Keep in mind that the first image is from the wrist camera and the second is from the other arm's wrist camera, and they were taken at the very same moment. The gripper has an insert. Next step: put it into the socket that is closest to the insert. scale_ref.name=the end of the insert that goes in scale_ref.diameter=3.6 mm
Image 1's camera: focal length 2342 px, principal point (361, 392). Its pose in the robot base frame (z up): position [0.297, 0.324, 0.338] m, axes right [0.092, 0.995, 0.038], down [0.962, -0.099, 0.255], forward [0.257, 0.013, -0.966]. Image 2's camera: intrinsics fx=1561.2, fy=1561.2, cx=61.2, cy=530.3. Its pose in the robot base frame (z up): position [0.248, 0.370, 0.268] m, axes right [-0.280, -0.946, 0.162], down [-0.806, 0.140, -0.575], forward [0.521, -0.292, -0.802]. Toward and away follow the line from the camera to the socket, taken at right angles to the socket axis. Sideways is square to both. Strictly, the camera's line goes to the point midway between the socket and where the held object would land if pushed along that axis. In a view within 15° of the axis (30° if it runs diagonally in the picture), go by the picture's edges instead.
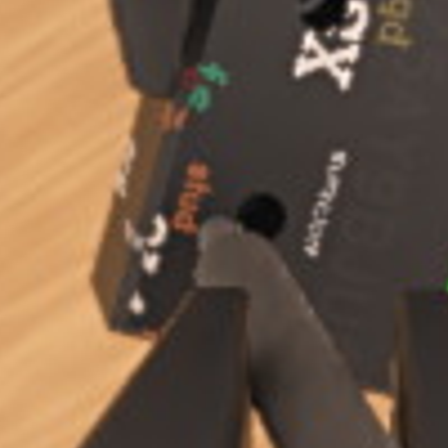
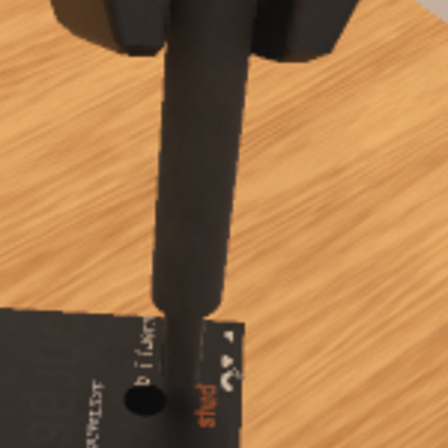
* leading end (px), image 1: (220, 239)
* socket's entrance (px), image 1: (261, 217)
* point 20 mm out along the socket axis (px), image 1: (308, 288)
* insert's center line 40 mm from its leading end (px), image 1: (311, 407)
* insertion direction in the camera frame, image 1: [-0.20, -0.31, 0.93]
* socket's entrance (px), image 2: (145, 400)
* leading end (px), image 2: (179, 372)
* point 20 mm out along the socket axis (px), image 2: (153, 232)
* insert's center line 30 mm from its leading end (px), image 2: (203, 98)
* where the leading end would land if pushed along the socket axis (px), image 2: (178, 385)
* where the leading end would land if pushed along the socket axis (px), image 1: (216, 233)

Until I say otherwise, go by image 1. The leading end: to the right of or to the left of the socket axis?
left

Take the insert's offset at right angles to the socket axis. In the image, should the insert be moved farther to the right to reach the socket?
Yes

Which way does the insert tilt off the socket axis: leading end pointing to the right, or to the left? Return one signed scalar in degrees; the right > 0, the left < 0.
0

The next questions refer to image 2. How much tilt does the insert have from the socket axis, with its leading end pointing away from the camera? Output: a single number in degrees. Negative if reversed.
0
